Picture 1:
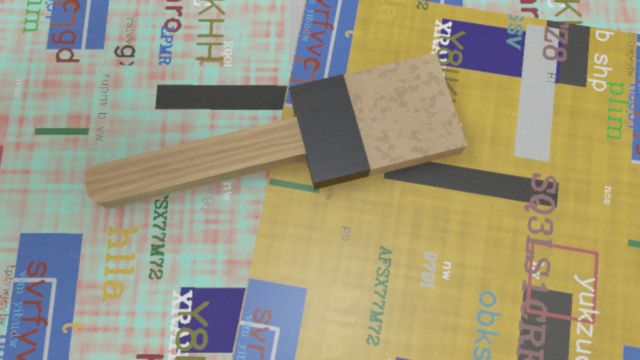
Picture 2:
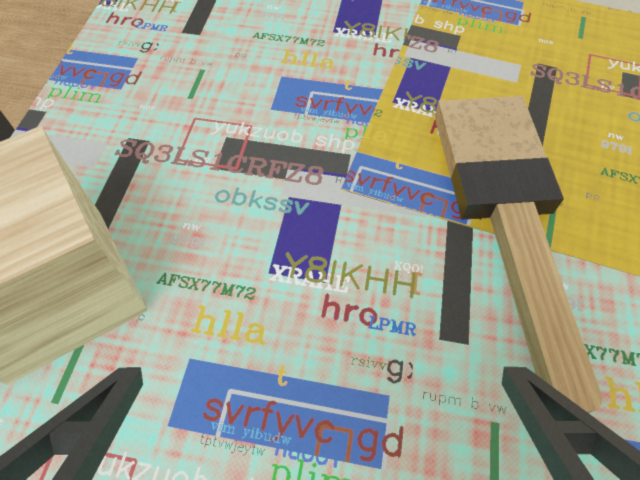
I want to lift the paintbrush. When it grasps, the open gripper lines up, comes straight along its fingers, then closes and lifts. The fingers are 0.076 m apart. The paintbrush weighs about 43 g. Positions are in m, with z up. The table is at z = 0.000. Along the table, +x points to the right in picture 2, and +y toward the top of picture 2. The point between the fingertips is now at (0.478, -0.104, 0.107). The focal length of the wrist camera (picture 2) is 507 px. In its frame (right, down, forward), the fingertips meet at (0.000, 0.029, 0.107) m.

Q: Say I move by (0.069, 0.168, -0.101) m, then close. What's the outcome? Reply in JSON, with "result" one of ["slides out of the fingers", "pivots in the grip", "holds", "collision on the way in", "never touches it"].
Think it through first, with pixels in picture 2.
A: Open fingertips: (377, 124) and (514, 124)
Their height above the table: 0.005 m
Way in: a finger hits the paintbrush at (528, 130).
Answer: {"result": "collision on the way in"}
